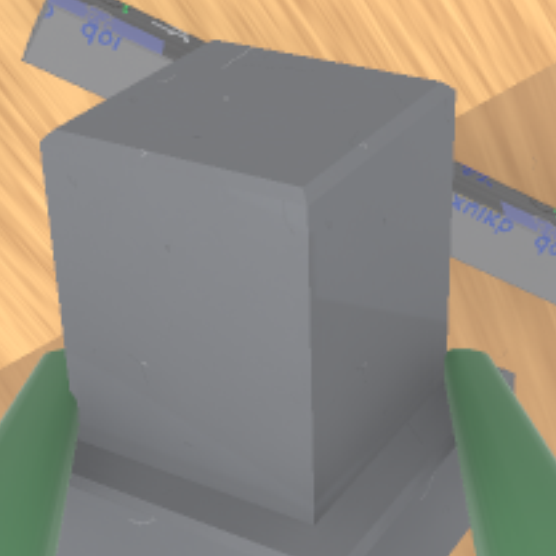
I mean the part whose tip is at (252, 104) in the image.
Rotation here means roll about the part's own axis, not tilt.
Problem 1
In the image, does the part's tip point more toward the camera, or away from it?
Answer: Toward

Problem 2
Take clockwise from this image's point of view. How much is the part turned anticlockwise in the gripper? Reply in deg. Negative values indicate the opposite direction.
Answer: -31.8
